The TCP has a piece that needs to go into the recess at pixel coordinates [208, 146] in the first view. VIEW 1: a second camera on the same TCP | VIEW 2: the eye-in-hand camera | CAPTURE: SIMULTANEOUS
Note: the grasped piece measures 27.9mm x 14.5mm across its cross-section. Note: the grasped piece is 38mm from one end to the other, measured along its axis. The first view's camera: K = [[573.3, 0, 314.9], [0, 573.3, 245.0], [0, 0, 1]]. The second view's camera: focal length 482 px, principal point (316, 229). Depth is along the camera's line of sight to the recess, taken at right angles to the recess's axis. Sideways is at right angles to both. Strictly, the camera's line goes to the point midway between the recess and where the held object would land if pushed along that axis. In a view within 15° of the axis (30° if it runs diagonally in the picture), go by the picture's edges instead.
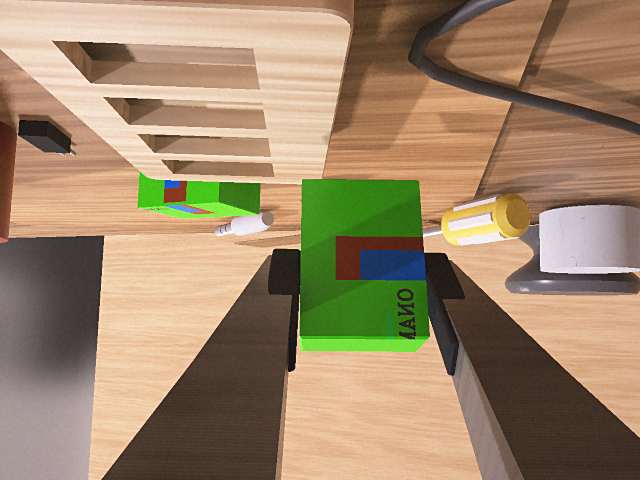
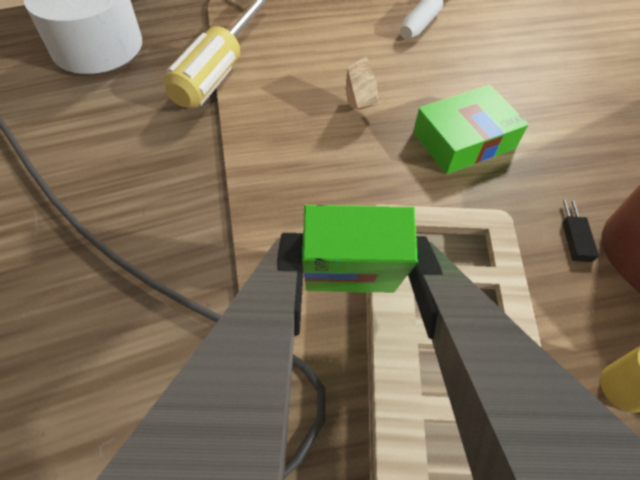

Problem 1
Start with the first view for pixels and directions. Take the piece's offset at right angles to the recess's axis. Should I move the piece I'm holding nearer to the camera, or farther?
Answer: I should move it nearer.

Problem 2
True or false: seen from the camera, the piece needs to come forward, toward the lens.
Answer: True

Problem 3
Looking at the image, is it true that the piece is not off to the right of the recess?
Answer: No

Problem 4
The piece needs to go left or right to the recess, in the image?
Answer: Left

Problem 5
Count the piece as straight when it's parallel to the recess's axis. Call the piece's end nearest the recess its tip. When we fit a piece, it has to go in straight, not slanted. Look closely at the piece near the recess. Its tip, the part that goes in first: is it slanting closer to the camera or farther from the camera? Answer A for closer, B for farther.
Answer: B

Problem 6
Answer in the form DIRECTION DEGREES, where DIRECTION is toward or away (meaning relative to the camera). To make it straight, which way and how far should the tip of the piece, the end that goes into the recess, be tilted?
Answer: toward 15

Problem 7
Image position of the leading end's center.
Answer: (357, 192)

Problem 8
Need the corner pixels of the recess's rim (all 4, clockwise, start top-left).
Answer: (136, 133), (268, 138), (271, 156), (154, 153)

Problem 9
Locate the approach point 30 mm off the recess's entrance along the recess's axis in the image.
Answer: (202, 271)

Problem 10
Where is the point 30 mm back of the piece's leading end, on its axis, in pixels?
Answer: (360, 309)

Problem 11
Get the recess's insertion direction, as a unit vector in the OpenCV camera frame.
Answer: [0.03, -0.99, 0.11]

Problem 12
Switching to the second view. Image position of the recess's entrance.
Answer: (459, 303)

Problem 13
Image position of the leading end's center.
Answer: (349, 270)

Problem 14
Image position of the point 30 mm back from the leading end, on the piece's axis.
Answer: (357, 242)

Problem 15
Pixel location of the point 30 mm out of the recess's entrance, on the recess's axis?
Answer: (487, 257)

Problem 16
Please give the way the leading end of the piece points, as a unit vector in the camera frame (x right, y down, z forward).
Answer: [0.00, 0.32, 0.95]

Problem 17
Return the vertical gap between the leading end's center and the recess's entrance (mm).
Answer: 9 mm

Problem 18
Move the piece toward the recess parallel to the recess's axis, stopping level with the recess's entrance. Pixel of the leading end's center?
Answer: (347, 282)

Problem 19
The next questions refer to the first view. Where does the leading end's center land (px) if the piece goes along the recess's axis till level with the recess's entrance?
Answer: (358, 157)

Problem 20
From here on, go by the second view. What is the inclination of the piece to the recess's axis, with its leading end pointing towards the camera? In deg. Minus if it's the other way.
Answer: -14

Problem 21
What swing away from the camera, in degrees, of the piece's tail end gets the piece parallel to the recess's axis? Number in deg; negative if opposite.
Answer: 14

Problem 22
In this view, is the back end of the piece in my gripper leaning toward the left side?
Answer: No

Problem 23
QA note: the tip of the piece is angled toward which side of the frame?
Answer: Left
